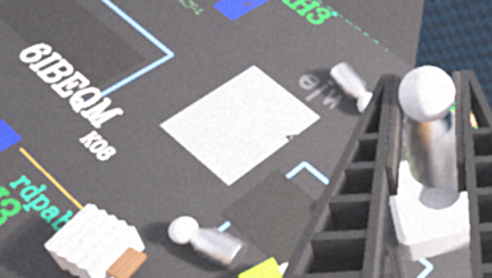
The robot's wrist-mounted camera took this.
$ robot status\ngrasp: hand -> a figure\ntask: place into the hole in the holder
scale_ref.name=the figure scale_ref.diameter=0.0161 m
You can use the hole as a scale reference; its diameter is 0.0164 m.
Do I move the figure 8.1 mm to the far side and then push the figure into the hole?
Yes. It's already straight, so go ahead.
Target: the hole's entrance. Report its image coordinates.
(438, 189)
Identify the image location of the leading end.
(435, 165)
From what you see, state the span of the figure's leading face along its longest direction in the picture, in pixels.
50 px
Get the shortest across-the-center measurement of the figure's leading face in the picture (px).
42 px
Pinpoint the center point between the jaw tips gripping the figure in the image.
(428, 87)
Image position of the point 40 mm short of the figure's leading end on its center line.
(425, 82)
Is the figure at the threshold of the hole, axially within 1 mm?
no
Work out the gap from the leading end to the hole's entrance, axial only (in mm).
29.3 mm
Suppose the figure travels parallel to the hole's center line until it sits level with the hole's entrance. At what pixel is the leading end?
(440, 210)
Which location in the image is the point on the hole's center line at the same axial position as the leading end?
(433, 143)
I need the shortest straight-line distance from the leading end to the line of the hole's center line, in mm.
8.1 mm
